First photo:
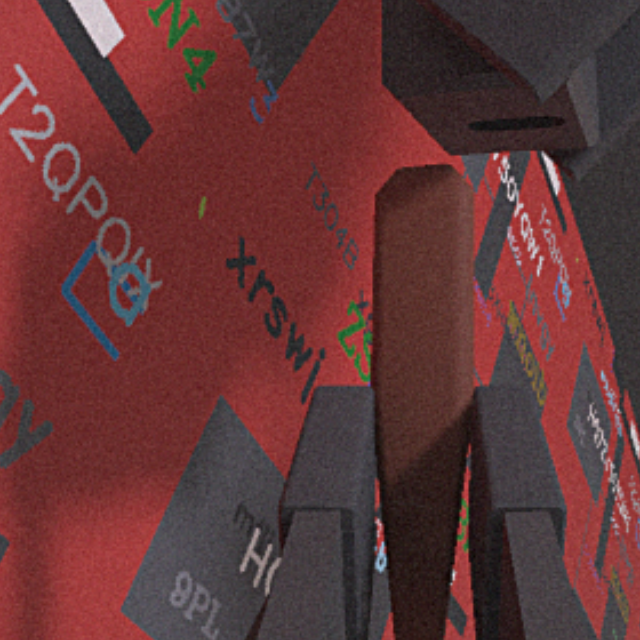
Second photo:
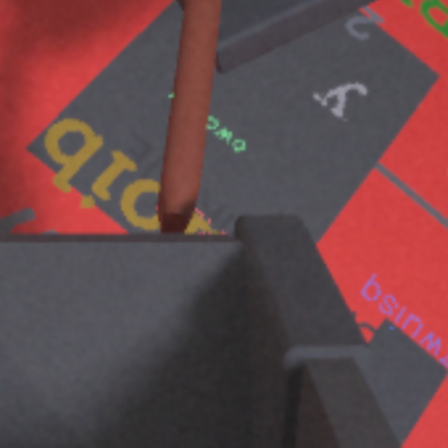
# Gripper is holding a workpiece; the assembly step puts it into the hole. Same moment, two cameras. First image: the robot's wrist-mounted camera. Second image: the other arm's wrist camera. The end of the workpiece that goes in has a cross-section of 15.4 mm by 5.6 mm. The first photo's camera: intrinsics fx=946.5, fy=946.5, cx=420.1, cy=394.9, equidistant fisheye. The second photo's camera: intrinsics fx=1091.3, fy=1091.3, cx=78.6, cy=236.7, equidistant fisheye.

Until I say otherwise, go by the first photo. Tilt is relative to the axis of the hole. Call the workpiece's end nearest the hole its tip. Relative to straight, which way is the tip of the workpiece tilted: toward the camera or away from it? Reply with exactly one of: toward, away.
away
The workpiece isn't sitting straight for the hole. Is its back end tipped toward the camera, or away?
Toward
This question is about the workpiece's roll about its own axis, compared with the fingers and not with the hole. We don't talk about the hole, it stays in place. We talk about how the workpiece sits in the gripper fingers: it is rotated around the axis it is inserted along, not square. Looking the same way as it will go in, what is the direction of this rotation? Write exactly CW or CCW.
CCW
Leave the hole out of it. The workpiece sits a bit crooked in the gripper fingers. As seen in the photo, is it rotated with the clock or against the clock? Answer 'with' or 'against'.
against
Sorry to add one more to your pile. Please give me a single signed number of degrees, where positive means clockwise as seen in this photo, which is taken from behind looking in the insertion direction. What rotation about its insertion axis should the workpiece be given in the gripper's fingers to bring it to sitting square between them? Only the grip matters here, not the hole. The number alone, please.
15
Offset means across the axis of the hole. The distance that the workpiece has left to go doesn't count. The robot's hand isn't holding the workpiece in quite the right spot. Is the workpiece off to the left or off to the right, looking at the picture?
It's off to the left.
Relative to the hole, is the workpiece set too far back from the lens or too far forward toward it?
Too far forward toward the lens, 11.4 mm.
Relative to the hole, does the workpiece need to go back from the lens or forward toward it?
Back from the lens, 11.4 mm.
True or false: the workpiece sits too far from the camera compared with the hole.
False
